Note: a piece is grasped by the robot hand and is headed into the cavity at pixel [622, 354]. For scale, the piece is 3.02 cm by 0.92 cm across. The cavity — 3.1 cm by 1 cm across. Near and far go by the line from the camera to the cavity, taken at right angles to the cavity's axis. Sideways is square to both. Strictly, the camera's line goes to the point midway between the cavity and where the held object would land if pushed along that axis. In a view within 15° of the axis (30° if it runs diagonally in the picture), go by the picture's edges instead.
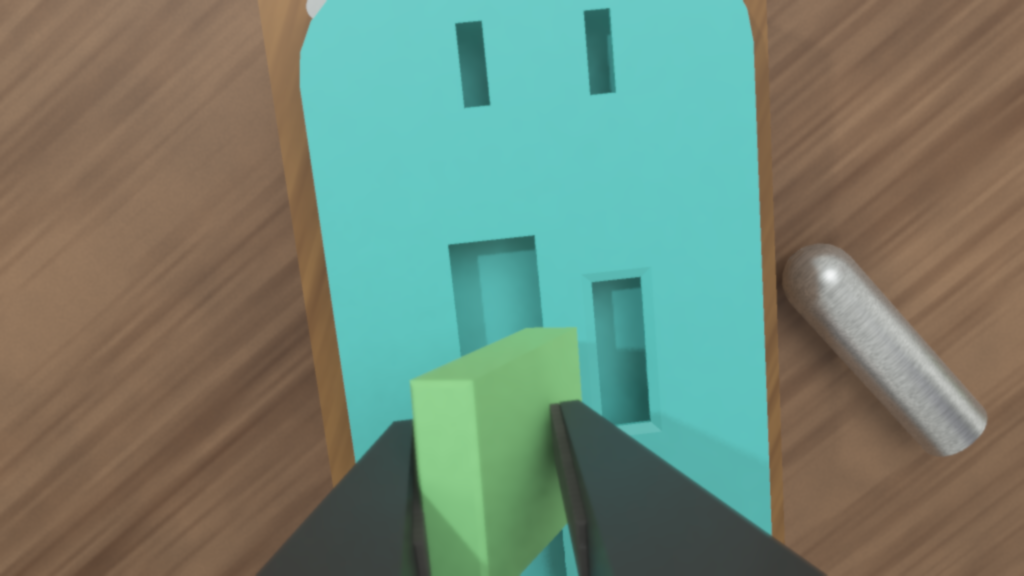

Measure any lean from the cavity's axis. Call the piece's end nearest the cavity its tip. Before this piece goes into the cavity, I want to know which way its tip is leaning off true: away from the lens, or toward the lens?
Away from the lens
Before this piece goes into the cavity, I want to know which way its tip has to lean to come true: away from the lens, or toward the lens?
Toward the lens
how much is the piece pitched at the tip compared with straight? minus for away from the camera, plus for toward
-16°
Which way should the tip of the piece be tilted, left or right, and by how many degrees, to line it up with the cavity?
Left, 21 degrees
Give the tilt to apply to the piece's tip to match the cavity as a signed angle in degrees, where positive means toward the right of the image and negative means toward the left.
-21°
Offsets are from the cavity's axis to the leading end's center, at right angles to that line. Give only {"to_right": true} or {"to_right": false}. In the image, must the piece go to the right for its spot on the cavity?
{"to_right": true}
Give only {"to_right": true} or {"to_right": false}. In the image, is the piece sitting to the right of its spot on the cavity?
{"to_right": false}
